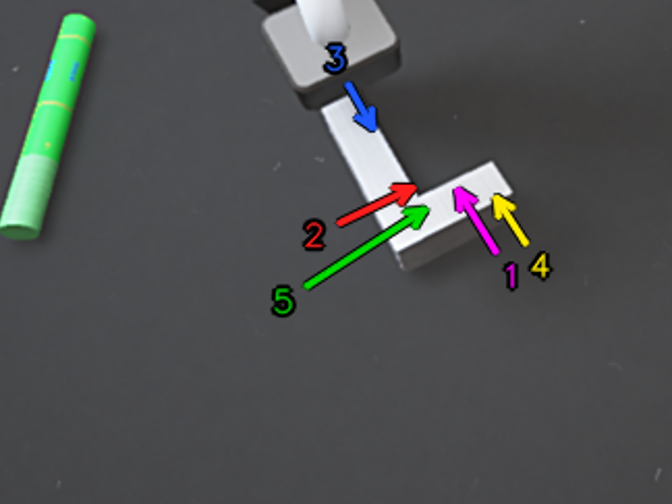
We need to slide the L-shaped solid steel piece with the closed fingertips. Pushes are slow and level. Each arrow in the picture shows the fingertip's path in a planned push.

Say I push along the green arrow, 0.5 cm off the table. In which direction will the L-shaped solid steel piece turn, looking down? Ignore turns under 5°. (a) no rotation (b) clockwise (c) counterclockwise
c
